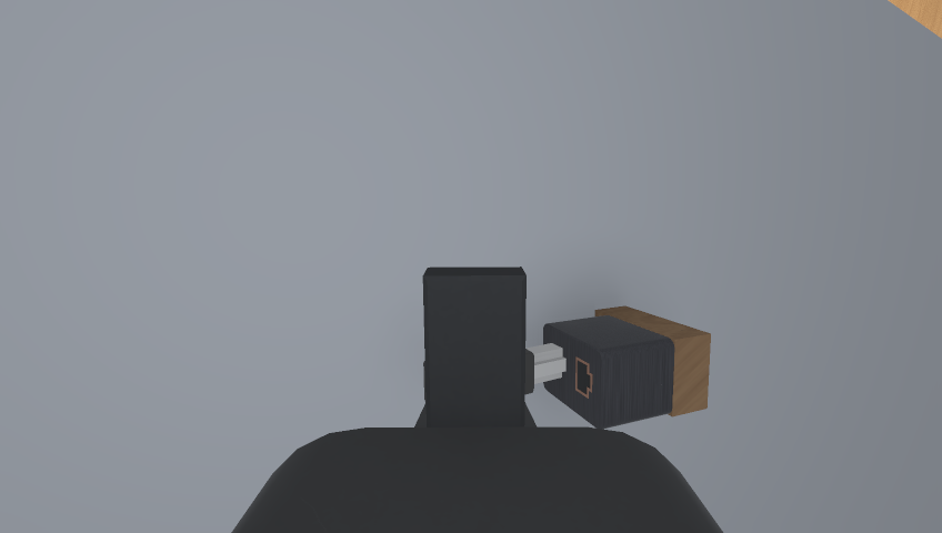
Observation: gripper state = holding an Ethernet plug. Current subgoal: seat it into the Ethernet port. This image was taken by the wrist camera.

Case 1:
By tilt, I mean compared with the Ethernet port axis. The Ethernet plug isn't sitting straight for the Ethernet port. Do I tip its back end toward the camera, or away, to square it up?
Away
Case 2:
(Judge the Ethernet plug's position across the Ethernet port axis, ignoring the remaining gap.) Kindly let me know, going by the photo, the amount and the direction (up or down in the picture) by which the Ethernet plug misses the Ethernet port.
Up, 8.0 mm
